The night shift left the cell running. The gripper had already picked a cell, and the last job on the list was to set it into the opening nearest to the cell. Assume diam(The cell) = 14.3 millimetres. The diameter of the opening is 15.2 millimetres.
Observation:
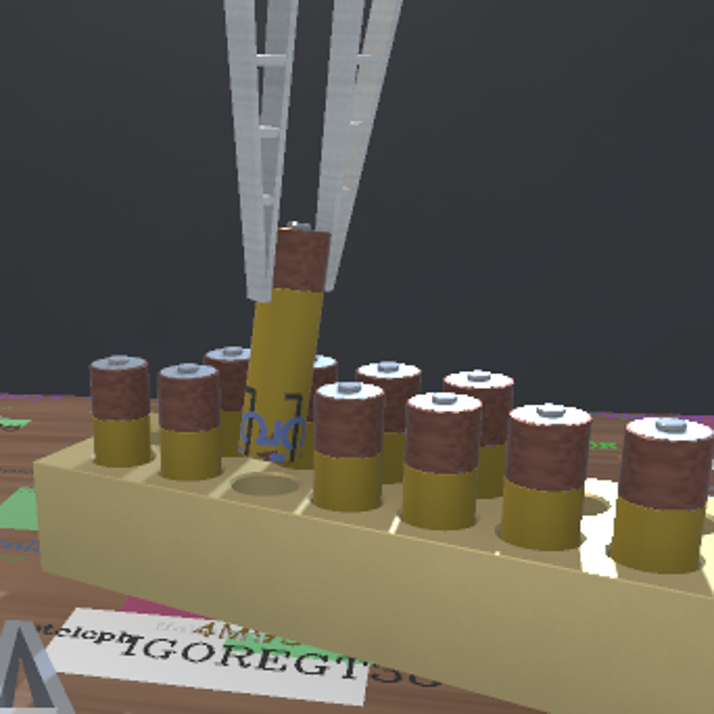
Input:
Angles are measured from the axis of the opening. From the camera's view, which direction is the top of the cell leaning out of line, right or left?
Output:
Right
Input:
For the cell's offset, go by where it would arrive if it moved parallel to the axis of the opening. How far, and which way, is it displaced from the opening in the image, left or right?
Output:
1.0 mm right
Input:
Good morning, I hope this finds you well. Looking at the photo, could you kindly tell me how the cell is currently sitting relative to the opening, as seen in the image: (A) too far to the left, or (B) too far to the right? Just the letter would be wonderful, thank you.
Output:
B
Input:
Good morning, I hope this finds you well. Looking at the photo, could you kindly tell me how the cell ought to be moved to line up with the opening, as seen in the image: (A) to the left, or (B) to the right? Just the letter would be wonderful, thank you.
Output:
A
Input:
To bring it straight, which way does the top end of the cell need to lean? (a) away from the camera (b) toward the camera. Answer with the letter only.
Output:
b
